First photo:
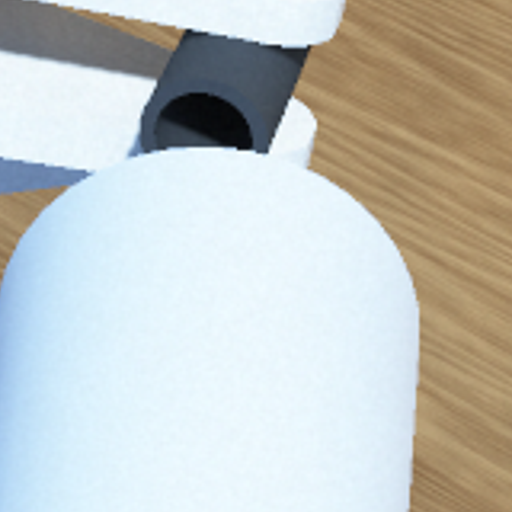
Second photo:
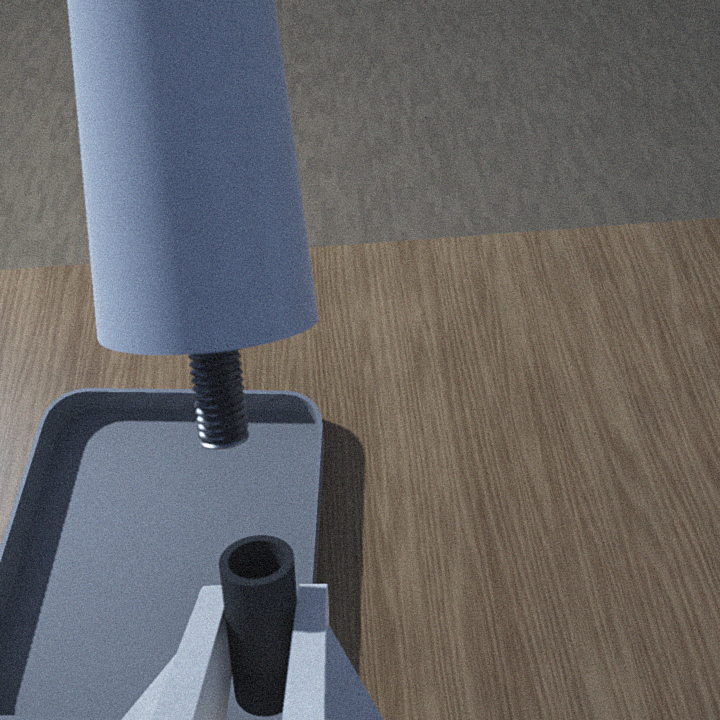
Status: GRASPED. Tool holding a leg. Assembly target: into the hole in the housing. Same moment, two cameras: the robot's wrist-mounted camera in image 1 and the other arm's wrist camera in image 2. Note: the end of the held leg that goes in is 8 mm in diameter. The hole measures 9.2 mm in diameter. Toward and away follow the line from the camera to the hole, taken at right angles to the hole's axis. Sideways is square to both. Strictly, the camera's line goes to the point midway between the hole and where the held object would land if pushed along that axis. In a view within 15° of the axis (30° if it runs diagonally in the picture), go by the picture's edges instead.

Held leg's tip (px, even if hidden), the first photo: (220, 215)
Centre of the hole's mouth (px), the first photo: (203, 137)
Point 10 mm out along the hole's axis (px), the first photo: (179, 189)
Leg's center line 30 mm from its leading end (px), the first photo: (200, 418)
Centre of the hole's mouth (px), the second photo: (256, 559)
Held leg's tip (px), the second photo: (224, 440)
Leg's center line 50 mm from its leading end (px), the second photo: (185, 103)
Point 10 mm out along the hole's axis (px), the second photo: (251, 508)
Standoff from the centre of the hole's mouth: 19.5 mm
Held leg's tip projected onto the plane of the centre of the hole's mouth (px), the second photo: (235, 539)
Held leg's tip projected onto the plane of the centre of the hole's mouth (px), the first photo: (264, 111)

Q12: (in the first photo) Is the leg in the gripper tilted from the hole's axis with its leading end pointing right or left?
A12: Left

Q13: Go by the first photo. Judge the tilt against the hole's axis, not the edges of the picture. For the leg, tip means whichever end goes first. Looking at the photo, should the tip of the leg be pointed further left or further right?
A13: It should be pointed further right.

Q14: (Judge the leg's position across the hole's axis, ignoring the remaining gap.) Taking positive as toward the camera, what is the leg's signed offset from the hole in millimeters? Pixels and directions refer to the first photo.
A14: +5.1 mm

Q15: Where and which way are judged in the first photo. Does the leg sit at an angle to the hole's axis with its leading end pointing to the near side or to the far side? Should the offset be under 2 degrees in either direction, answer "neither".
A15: Far side

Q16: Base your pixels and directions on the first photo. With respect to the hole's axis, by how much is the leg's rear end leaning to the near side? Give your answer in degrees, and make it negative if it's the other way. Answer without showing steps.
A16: +4.0

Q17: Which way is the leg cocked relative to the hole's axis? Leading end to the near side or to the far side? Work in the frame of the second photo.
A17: Near side

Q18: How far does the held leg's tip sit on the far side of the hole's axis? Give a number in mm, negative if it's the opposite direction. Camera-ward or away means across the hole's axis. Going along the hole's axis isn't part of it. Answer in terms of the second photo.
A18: +5.8

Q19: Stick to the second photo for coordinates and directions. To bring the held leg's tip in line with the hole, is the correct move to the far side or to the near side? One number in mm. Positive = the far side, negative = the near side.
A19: -5.8
